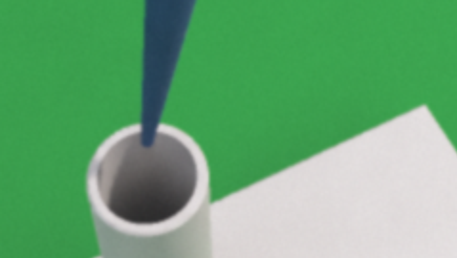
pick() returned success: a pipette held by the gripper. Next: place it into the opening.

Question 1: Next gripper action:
Swing the pipette's upper end 10° left and 8° closer to the camera, pivoting on its tip. Shift the pipette 2.7 mm closer to the camera. Then slide it straight in.
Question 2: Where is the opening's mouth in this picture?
x=147, y=176
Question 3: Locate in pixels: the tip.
x=146, y=142
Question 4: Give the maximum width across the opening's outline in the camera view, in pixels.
102
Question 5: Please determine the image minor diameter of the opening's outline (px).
93
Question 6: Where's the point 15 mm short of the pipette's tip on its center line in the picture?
x=158, y=71
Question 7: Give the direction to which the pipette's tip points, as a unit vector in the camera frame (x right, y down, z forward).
[-0.15, 0.76, 0.63]
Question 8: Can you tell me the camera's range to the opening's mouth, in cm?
17.9 cm
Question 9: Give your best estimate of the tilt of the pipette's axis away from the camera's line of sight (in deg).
37
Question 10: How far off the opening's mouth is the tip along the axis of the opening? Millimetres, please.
4.7 mm
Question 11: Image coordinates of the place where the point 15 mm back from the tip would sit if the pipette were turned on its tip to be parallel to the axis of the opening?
x=139, y=86
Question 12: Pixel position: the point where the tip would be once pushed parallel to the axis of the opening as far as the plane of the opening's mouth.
x=149, y=158
